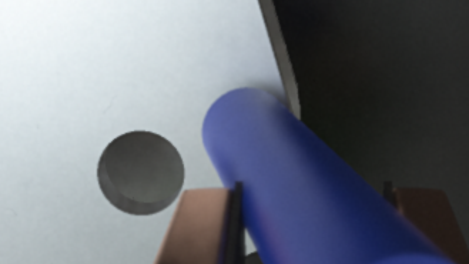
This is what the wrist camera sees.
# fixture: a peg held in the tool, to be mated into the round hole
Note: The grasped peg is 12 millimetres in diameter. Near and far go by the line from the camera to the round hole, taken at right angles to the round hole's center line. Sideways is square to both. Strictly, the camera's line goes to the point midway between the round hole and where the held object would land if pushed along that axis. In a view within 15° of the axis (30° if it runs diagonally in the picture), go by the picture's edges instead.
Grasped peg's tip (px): (246, 131)
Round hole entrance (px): (140, 173)
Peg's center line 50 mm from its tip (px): (336, 249)
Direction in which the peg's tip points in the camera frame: [-0.22, -0.09, 0.97]
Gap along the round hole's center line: 4 mm
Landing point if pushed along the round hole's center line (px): (247, 124)
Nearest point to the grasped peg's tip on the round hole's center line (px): (136, 181)

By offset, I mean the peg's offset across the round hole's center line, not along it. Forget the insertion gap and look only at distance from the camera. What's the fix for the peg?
Move it away from the camera.

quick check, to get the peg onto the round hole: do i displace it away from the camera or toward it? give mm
away from the camera, 12 mm

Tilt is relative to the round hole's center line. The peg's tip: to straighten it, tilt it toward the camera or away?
Toward, by 6°.

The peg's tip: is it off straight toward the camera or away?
Away, by 6°.

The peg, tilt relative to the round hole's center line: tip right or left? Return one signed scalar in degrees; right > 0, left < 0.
-10

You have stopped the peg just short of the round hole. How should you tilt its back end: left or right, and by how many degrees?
Left, 10°
